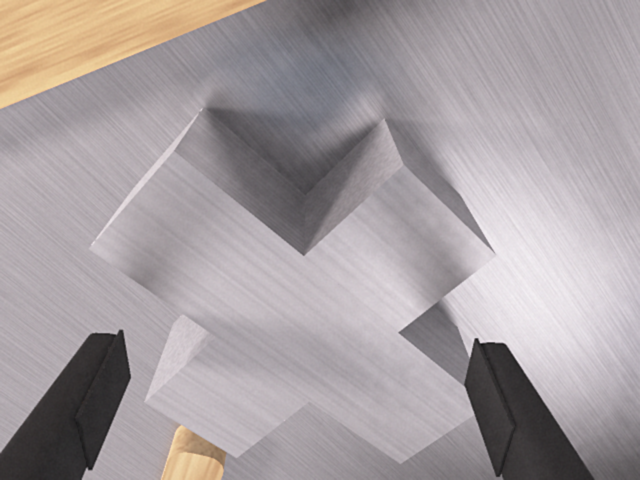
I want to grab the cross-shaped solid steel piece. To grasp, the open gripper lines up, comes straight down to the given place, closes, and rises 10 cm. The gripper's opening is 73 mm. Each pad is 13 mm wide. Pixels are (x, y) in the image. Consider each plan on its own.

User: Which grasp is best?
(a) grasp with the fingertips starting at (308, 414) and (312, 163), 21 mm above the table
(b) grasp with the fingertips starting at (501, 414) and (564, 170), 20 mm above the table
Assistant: (a)

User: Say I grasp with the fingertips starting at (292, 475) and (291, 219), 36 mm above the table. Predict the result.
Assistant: The fingers miss it, and close on air.

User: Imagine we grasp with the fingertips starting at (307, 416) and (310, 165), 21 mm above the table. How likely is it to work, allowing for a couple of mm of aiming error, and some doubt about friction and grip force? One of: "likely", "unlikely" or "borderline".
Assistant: likely

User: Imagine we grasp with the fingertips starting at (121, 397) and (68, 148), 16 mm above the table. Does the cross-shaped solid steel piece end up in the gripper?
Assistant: No.

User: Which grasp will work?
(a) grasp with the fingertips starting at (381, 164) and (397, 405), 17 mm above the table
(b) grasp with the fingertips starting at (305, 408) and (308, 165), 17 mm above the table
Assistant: (b)

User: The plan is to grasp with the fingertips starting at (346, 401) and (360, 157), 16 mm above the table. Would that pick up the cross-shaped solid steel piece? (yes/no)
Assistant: no

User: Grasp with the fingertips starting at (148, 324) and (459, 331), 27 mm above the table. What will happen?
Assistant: It's held firmly, and lifts cleanly.

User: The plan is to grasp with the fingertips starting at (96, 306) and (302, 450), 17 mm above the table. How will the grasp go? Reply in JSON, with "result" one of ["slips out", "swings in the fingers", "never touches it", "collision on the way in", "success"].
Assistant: {"result": "swings in the fingers"}

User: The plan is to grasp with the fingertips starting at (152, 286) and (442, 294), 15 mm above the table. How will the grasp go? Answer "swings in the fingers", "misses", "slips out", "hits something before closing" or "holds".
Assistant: holds

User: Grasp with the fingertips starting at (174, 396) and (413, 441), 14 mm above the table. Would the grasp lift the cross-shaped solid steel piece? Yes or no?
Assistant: No

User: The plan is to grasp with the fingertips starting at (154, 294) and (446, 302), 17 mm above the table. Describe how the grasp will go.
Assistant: It's held firmly, and lifts cleanly.
